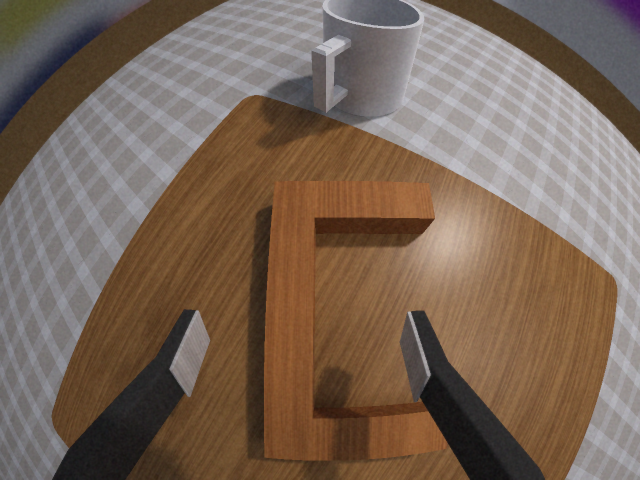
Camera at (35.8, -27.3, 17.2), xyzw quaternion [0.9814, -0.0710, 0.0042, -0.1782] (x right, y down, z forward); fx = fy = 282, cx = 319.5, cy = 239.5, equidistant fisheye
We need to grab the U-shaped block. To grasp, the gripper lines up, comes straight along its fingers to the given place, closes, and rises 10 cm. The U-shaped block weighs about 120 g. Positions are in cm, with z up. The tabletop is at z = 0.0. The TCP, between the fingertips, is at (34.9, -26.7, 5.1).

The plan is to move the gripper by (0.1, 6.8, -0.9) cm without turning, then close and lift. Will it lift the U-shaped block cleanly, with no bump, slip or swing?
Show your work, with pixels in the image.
Open fingertips: (211, 201) and (371, 197)
Their height above the table: 4.2 cm
Way in: clear.
Between the pads: nothing. They close 1.2 cm to the side of it.
Answer: No.

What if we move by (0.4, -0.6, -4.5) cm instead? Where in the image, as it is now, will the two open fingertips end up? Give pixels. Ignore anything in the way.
(243, 340) and (391, 339)

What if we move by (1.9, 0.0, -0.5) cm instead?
(248, 323) and (438, 319)

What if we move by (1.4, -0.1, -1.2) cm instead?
(242, 327) and (424, 324)

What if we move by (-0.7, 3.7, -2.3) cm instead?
(206, 263) and (364, 263)
